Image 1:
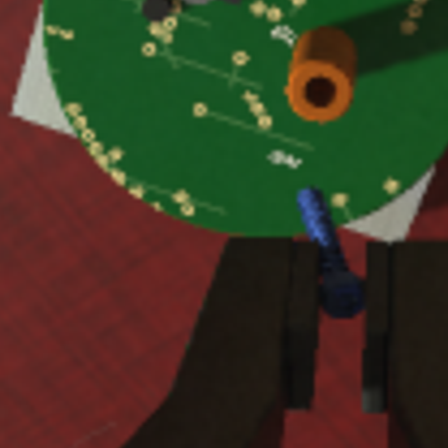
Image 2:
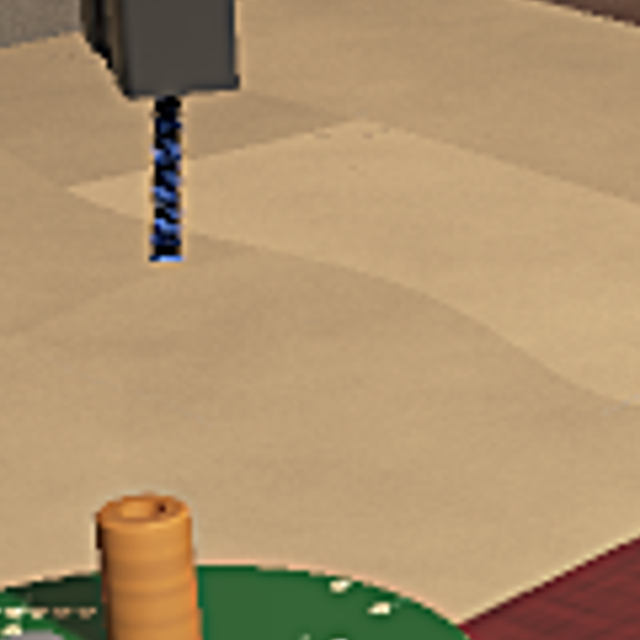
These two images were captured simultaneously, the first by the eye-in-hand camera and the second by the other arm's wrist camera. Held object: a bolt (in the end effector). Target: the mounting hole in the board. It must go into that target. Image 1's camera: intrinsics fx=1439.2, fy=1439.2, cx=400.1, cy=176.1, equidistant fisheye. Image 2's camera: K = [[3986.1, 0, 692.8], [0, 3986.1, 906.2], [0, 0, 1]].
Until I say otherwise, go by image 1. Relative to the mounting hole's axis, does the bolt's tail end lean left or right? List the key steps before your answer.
Leading end at (310, 197)
10 mm back along its center line: (327, 250)
If it were straight, that would be at (305, 239)
The difference has a component of 23.7 px right
At about 9.78 px/mm, that's 23.7 / 9.78 = 2.4 mm
Its tail end leans asin(2.4 / 10) = 14° that way, so its leading end points left
Final answer: right
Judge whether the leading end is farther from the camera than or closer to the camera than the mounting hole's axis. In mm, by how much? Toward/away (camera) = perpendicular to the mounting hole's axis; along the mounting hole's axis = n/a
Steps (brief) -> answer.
Image 1: leading end at (310, 197), mounting hole at (320, 92)
Image 2: leading end at (165, 260), mounting hole at (141, 509)
Let g be the gap along the axis, d the offset away from image 1's camera, and s the offset to the right in image 1
s ≈ 0.4 mm
In image 1 it looks 11.4 mm out along the axis: 0.36 g + 0.93 d = 11.4
In image 2 it looks 20.3 mm out along the axis: 0.94 g + 0.01 d + 0.35 s = 20.3
Solving: g = 21.4 mm, d = 4.0 mm
Final answer: 4.0 mm farther
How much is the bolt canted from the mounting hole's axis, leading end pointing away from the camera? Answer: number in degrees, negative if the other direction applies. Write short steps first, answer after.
Leading end at (310, 197)
10 mm back along its center line: (327, 250)
If it were straight, that would be at (305, 239)
The difference has a component of 9.3 px farther from the camera
At about 8.68 px/mm, that's 9.3 / 8.68 = 1.1 mm
Its tail end leans asin(1.1 / 10) = 6° that way, so its leading end points closer to the camera
Final answer: -6
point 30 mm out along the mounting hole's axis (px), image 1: (306, 198)
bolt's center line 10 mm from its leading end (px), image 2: (167, 138)
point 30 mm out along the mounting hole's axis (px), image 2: (109, 164)
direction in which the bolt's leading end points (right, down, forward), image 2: [-0.04, 0.98, 0.20]
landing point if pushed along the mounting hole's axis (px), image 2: (187, 503)
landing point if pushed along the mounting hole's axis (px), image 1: (319, 121)
